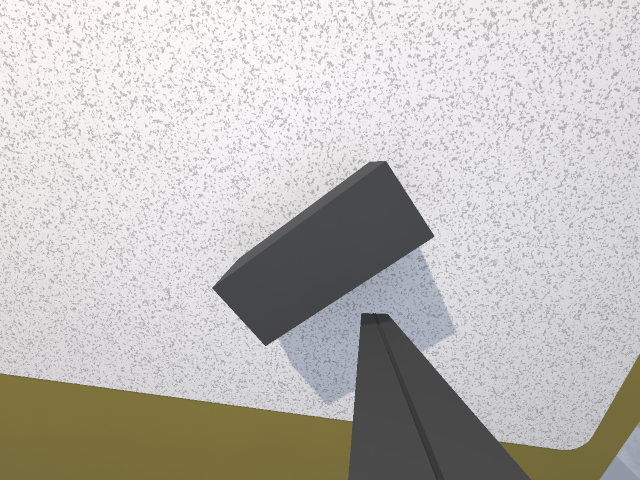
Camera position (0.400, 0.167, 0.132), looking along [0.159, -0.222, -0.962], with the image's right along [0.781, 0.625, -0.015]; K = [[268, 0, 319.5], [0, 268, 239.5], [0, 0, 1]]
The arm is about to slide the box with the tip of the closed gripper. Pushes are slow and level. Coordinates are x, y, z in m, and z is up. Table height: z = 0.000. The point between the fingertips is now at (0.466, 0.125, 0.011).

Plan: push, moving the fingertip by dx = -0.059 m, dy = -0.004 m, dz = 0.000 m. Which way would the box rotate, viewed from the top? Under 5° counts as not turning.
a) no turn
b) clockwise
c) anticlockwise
b
